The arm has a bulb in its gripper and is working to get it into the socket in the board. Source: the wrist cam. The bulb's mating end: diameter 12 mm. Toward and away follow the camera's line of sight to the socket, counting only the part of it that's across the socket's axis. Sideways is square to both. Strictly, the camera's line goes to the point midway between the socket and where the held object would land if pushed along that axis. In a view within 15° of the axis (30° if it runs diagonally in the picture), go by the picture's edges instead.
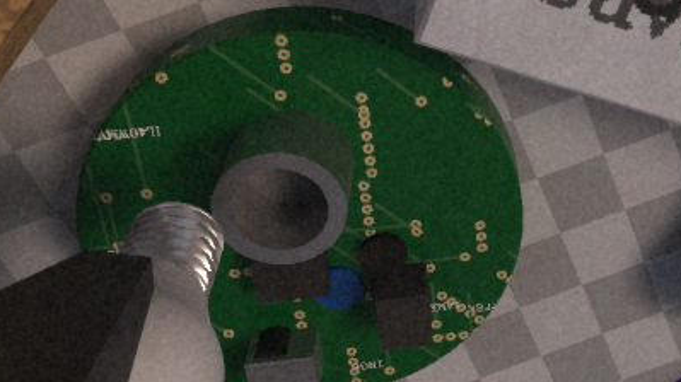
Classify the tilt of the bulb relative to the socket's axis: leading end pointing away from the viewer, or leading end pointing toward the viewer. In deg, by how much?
Toward, 4°
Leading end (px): (177, 236)
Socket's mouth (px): (279, 210)
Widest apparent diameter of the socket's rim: 98 px
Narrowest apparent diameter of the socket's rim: 80 px
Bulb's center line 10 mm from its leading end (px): (157, 288)
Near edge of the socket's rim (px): (293, 171)
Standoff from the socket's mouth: 6.5 mm
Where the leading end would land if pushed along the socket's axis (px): (189, 209)
